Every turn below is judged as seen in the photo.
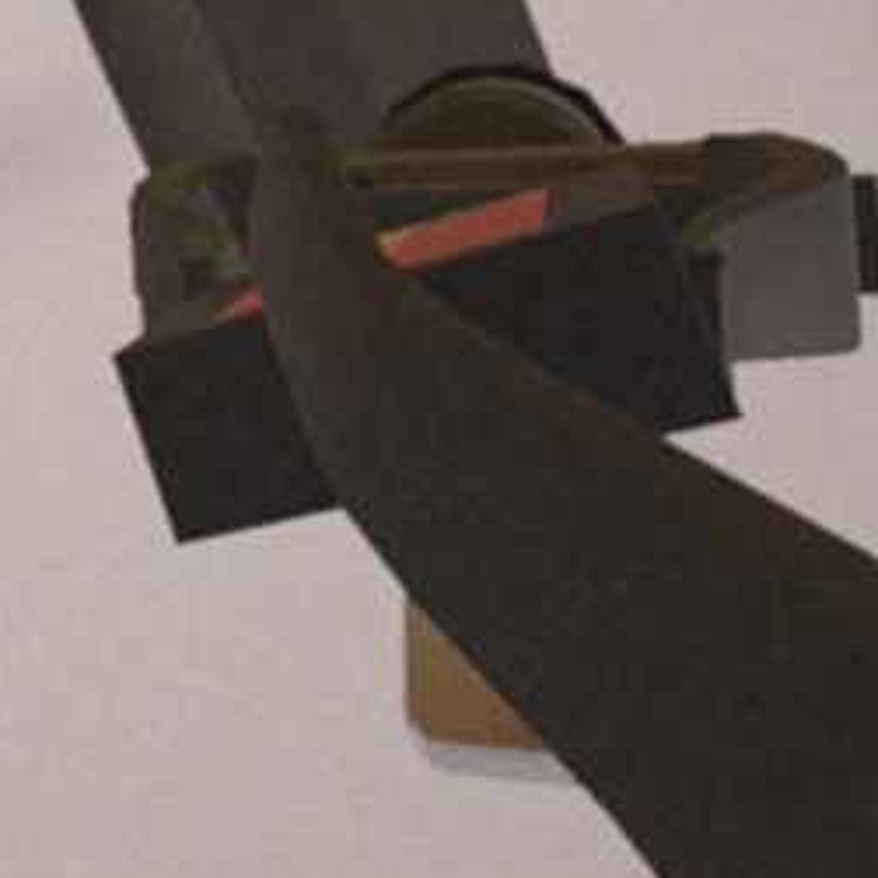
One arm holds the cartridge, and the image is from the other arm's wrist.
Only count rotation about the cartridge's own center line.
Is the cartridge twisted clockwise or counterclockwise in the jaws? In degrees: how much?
Counterclockwise, 16 degrees
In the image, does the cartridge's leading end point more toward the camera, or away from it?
Toward
